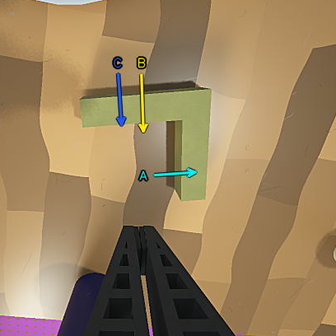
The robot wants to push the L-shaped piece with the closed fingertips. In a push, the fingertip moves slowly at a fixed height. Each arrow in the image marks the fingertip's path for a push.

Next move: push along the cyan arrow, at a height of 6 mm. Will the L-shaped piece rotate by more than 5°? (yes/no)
yes

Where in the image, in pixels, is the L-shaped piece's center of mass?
(163, 128)

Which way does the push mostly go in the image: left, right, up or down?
right
